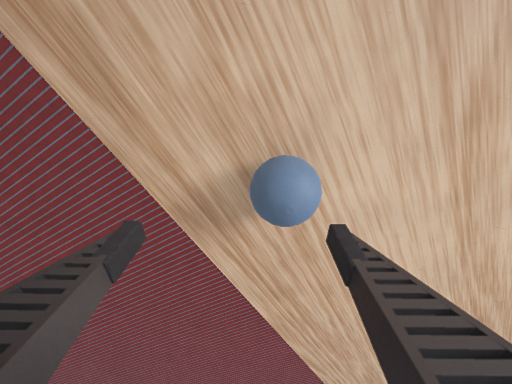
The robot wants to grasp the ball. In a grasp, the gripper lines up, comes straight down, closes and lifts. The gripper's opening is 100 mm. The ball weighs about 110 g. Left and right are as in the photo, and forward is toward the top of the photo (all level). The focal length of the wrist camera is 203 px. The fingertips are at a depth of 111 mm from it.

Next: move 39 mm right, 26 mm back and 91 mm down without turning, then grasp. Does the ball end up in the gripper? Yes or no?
Yes
